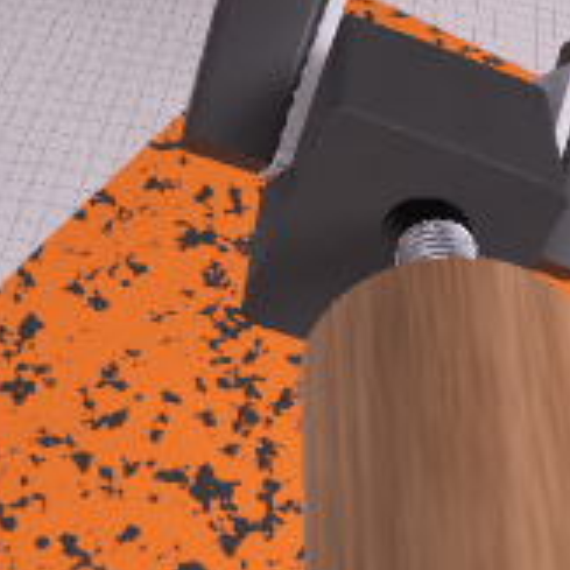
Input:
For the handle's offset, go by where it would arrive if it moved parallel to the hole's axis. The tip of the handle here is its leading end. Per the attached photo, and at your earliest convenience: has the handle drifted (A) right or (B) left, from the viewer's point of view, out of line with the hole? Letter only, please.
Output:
A
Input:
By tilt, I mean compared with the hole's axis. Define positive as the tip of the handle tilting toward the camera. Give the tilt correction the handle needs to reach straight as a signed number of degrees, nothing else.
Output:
2
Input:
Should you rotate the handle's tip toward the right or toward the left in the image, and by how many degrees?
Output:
Toward the right, 2°
